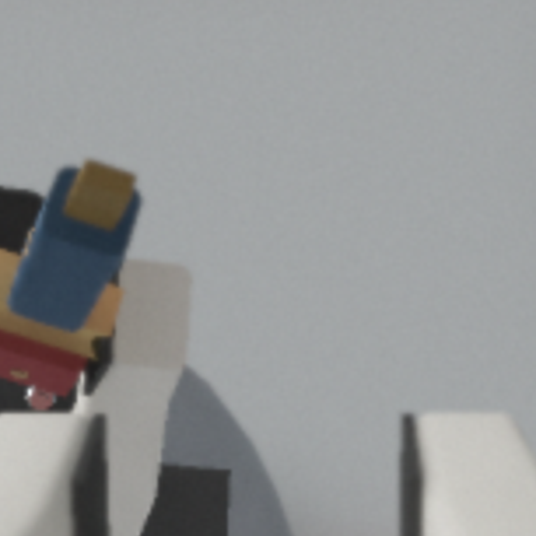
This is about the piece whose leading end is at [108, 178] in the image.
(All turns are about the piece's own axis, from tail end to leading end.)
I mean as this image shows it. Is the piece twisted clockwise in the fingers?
Yes
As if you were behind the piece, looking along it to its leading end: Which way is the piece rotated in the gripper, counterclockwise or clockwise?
Counterclockwise
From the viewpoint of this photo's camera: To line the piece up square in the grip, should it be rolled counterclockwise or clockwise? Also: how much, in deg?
Counterclockwise, 11°
